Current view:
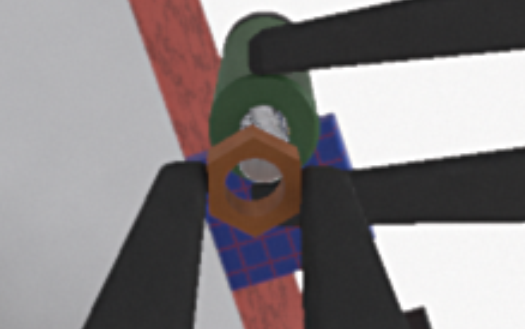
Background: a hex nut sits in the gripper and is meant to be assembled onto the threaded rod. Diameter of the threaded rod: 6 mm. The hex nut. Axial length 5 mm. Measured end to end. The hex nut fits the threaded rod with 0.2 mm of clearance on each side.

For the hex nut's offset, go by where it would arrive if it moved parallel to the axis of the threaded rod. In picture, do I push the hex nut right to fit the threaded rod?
Yes

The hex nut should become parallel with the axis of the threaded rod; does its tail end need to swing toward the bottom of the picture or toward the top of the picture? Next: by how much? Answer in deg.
5° up
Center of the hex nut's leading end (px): (252, 172)
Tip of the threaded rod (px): (263, 158)
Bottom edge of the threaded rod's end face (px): (263, 183)
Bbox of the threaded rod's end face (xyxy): [237, 132, 289, 183]
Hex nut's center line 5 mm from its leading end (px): (254, 187)
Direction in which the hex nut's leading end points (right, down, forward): [-0.07, -0.27, 0.96]
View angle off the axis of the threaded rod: 13°
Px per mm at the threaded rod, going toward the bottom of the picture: 8.8
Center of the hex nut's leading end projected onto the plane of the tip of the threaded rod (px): (253, 162)
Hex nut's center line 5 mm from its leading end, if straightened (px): (252, 183)
